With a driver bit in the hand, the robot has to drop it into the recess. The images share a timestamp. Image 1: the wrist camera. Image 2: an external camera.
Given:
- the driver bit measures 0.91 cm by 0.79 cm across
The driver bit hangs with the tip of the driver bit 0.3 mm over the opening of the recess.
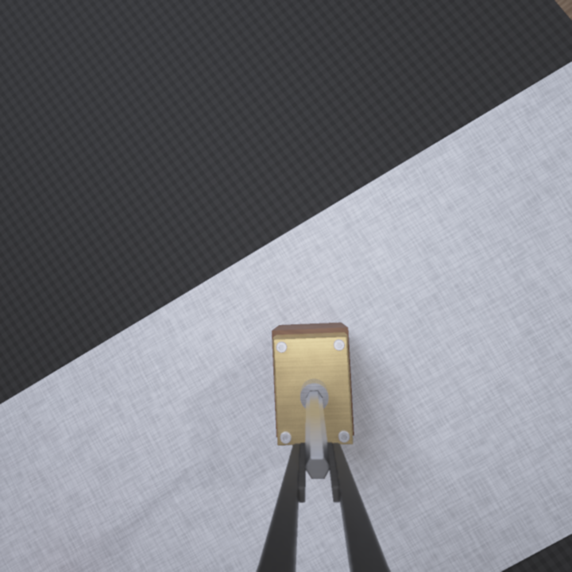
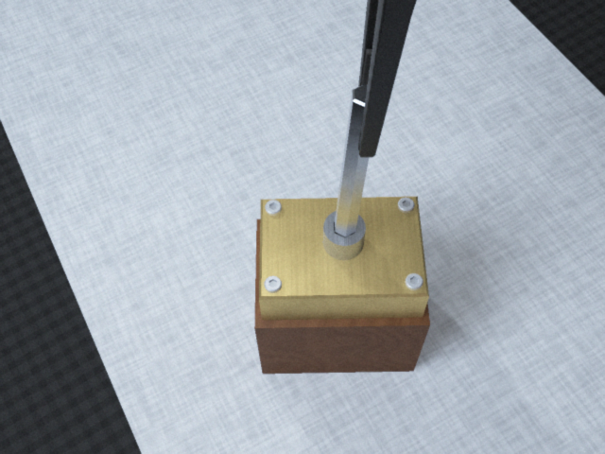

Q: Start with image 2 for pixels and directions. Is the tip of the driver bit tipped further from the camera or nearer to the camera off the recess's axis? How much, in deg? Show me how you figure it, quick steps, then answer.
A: Tip at (344, 227)
50 mm back along its center line: (357, 149)
If it were straight, that would be at (350, 150)
The difference has a component of 1.3 px further from the camera
At about 2.46 px/mm, that's 1.3 / 2.46 = 0.5 mm
Its rear end leans asin(0.5 / 50) = 1° that way, so its tip points nearer to the camera
Final answer: nearer, 1°

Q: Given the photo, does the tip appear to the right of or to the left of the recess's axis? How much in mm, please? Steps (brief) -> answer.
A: Tip at (344, 227), recess at (344, 227)
Gap along the axis ≈ 0.3 mm
Pushed straight in, it lands at (344, 227)
Its miss has a component of 0.3 px to the right
Scale that way ≈ 2.59 px/mm
Offset = 0.3 / 2.59 = 0.1 mm
Final answer: right, 0.1 mm

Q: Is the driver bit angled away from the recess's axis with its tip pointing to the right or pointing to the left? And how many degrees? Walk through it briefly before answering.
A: Tip at (344, 227)
50 mm back along its center line: (357, 149)
If it were straight, that would be at (350, 150)
The difference has a component of 6.2 px to the right
At about 3.06 px/mm, that's 6.2 / 3.06 = 2.0 mm
Its rear end leans asin(2.0 / 50) = 2° that way, so its tip points to the left
Final answer: left, 2°

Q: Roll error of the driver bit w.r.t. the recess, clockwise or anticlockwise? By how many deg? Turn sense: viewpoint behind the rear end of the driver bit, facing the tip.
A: 0°

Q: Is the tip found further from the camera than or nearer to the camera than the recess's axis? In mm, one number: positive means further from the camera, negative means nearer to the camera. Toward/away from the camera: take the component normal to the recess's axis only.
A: -0.2
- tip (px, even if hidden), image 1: (314, 397)
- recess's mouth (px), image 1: (314, 397)
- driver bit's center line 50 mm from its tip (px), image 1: (315, 435)
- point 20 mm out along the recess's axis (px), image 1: (314, 408)
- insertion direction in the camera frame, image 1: [0.07, 0.04, 1.00]
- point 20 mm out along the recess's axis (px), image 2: (346, 199)
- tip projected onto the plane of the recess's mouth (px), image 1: (314, 397)
